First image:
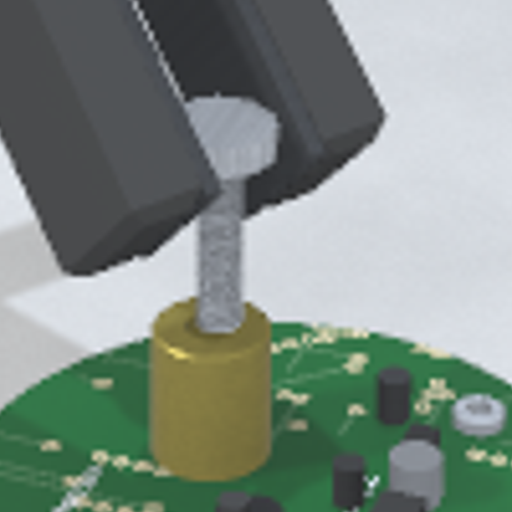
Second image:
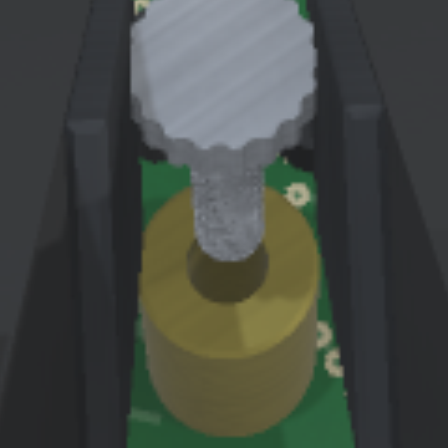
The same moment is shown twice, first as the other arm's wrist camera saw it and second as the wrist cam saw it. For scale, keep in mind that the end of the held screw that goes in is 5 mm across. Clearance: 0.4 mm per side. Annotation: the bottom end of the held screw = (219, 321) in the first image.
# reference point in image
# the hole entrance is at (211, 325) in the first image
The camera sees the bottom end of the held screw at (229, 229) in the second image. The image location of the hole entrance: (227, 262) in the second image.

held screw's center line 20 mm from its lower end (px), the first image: (219, 154)
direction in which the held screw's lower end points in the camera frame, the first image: [-0.02, 0.94, 0.35]
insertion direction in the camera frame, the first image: [-0.02, 0.94, 0.35]
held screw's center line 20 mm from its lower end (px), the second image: (223, 88)
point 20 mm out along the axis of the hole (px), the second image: (220, 125)
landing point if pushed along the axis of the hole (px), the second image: (229, 237)
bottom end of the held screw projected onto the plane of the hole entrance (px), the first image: (219, 333)
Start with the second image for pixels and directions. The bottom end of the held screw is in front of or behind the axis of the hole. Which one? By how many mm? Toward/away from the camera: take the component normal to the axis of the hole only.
behind, 2 mm
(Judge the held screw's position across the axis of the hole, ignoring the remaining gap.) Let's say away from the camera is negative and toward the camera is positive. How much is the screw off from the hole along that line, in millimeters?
-2 mm
